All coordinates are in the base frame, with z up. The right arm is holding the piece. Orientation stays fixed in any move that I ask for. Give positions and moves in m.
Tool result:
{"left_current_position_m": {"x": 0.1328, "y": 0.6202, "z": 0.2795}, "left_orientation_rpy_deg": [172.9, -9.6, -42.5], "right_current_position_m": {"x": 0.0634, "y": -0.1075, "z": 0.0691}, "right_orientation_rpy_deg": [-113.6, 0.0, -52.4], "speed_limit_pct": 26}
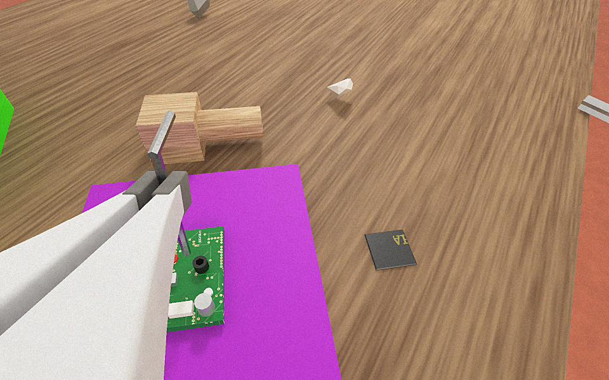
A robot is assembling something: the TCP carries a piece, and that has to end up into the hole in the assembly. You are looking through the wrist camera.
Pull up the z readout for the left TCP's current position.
0.2795
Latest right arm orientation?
[-113.6, 0.0, -52.4]
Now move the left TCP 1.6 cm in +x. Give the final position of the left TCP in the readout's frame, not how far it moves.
{"x": 0.1488, "y": 0.6202, "z": 0.2795}
